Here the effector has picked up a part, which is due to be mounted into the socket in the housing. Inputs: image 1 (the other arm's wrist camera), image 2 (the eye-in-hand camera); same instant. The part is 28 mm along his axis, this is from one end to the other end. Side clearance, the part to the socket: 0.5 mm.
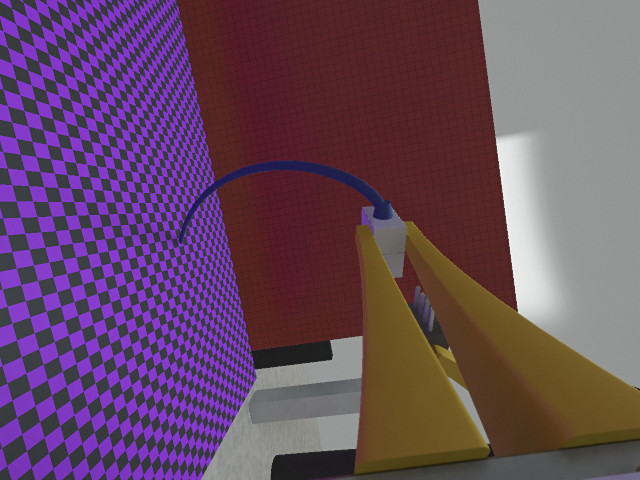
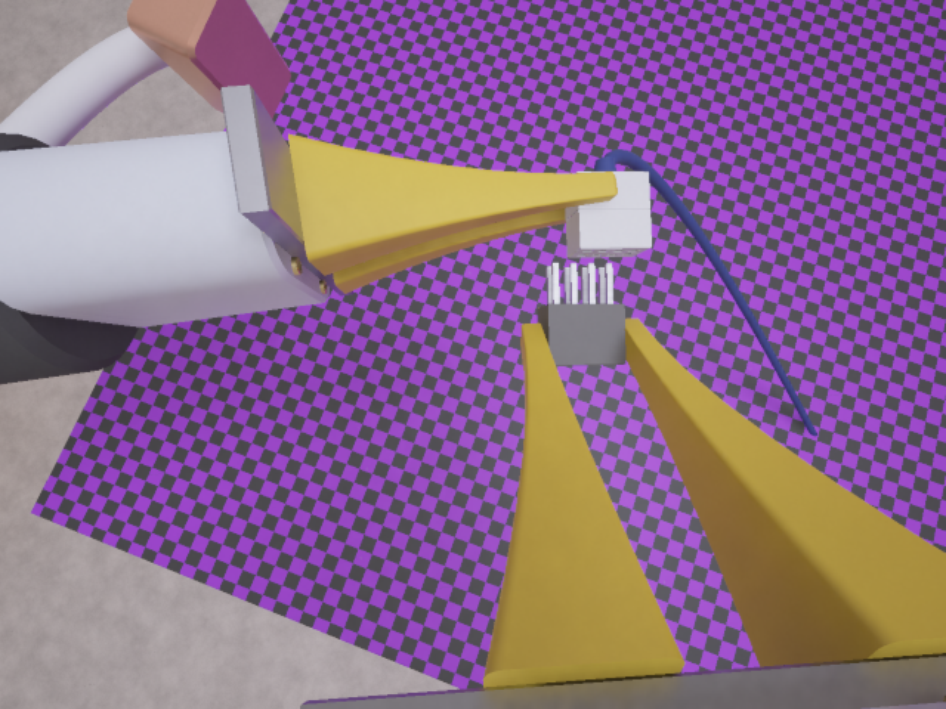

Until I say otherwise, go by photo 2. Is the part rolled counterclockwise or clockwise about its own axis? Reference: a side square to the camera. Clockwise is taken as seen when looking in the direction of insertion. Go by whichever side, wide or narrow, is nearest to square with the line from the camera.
clockwise

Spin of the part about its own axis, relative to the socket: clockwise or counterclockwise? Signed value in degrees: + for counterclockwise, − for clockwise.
-1

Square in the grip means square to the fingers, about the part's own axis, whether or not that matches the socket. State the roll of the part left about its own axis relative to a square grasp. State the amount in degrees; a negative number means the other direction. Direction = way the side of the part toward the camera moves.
-5

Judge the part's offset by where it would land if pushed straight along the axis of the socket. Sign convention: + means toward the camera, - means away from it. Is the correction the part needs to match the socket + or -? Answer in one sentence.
The correction is -.

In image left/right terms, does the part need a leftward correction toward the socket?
No

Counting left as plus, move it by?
-8.7 mm

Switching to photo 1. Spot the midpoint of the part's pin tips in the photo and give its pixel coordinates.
[430, 296]

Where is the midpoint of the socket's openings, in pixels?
[380, 264]

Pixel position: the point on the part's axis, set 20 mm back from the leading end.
[425, 332]

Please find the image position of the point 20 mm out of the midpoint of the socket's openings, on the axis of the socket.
[378, 299]

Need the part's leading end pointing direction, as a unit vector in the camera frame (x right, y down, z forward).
[-0.04, -0.89, -0.45]

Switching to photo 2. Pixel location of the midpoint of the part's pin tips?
[578, 265]

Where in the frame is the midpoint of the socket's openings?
[608, 253]

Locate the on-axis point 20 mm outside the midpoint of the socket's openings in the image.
[610, 314]

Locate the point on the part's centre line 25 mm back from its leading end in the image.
[580, 355]

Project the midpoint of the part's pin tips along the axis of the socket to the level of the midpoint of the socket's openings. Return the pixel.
[577, 238]

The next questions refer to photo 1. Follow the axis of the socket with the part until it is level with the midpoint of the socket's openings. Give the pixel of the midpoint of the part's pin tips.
[433, 282]
